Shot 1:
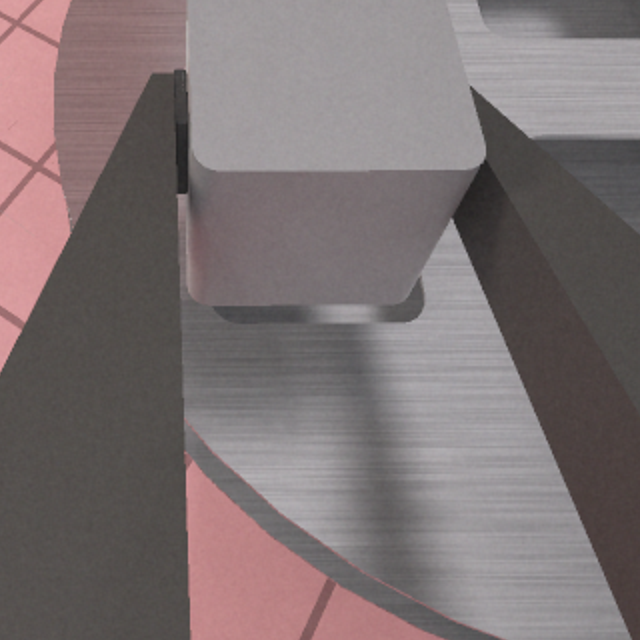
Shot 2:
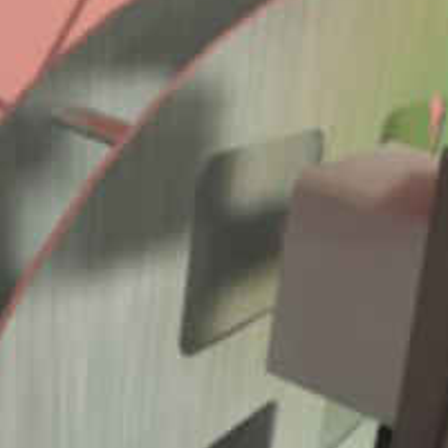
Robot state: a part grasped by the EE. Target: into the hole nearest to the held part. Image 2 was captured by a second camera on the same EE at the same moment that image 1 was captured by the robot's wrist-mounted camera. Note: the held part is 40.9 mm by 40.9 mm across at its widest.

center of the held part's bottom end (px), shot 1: (289, 204)
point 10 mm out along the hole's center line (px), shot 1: (315, 201)
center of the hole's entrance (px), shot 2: (257, 238)
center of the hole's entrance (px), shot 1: (308, 222)
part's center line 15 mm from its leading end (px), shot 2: (401, 277)
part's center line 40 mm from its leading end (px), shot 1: (317, 83)
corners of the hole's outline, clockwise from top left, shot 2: (200, 156), (328, 125), (298, 296), (176, 366)
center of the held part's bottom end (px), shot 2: (335, 251)
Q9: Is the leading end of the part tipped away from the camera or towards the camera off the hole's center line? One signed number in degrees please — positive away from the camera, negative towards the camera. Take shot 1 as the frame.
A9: -0.5
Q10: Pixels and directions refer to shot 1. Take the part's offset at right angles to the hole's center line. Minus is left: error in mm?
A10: -4.7 mm
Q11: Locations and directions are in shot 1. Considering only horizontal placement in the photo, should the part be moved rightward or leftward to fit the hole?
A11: It should be moved rightward.
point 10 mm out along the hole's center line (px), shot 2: (295, 253)
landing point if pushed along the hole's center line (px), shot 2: (241, 213)
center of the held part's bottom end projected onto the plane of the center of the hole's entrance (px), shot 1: (277, 253)
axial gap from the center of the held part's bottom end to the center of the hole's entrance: 22.9 mm
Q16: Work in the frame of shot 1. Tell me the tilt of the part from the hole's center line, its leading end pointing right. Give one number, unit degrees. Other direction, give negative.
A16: 0.7
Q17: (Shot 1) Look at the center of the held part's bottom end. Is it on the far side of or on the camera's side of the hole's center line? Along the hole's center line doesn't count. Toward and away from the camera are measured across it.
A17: camera's side
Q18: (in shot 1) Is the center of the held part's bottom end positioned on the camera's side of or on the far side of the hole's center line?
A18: camera's side
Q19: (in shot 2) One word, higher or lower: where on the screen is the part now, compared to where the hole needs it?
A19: higher
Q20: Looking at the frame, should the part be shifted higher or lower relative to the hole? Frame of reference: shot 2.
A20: Lower
